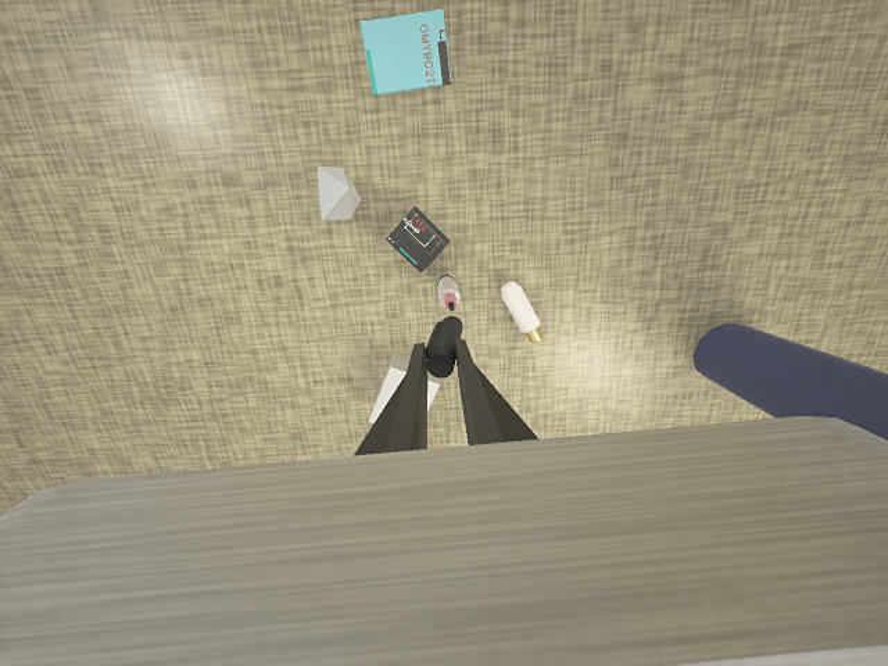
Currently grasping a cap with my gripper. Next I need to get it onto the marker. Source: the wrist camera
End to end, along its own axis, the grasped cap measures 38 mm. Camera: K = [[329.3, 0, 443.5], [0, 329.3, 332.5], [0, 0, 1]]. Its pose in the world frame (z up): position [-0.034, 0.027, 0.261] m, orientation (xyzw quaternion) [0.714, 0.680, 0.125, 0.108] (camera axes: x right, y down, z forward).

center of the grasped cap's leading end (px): (452, 325)
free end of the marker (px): (452, 309)
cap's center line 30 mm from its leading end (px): (442, 356)
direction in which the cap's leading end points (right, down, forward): [0.15, -0.44, 0.89]
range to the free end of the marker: 18.8 cm
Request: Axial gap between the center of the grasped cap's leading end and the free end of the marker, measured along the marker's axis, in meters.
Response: Hard to tell from this far: about 0.0130 to 0.0330 m. A closer look would help.
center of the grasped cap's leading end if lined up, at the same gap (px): (455, 322)
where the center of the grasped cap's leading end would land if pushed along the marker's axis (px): (449, 312)
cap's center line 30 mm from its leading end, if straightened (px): (456, 348)
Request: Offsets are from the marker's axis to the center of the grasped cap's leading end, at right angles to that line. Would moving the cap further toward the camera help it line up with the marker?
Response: Yes
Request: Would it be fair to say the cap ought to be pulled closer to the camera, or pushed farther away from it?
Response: pulled
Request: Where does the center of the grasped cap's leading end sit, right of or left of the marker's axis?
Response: left
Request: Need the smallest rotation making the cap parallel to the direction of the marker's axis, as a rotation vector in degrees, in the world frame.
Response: [-11, -7, 0]
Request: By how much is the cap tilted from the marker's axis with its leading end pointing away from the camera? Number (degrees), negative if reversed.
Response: -5
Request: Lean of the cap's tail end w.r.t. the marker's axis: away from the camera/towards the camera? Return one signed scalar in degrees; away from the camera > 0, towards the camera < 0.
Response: 5
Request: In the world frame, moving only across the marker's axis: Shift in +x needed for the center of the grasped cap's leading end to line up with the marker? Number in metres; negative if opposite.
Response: -0.0015
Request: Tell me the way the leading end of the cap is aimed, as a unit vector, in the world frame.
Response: [-0.12, 0.18, -0.98]
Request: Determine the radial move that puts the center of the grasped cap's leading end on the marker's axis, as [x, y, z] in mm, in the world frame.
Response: [-1.5, 1.5, 0.0]
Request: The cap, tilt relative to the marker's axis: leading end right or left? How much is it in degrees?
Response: right, 12 deg
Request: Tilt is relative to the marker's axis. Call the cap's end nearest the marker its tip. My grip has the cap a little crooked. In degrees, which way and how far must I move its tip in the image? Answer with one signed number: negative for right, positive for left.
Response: 12°
